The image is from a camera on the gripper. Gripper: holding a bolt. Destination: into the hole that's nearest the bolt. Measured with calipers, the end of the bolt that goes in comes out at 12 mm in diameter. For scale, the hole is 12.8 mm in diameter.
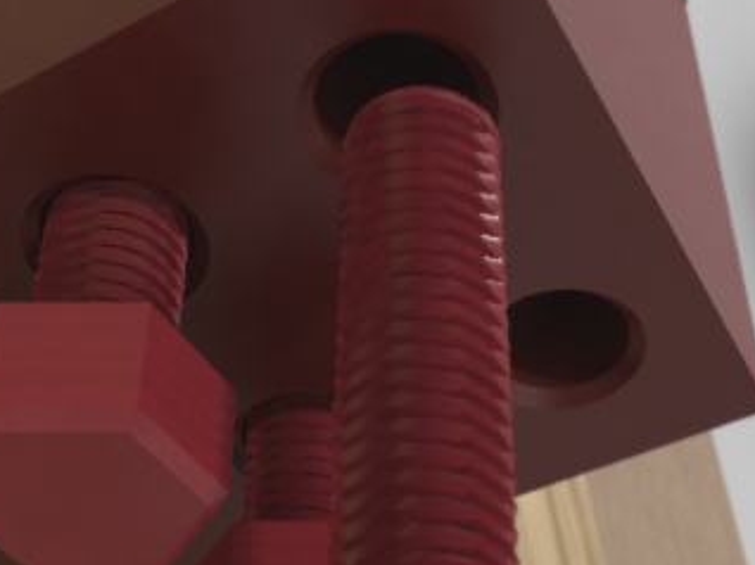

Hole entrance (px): [397, 116]
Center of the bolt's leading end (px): [422, 144]
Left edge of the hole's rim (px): [313, 118]
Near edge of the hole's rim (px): [395, 44]
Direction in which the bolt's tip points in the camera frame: [0.00, -0.84, 0.54]
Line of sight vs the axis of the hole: 38°
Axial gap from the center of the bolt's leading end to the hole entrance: 0.32 cm
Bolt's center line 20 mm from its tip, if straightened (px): [427, 338]
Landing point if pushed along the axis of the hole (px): [421, 117]

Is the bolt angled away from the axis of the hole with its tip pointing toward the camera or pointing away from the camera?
Toward

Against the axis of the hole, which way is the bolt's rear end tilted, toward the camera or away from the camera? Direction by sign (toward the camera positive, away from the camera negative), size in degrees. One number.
-4

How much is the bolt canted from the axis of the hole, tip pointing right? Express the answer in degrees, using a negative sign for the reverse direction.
1

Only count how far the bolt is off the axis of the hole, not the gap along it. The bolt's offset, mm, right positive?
1.8 mm

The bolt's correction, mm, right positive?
-1.8 mm

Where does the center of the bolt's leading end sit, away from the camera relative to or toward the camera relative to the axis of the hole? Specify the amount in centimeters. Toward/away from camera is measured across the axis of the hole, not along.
0.01 cm away
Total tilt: 4°
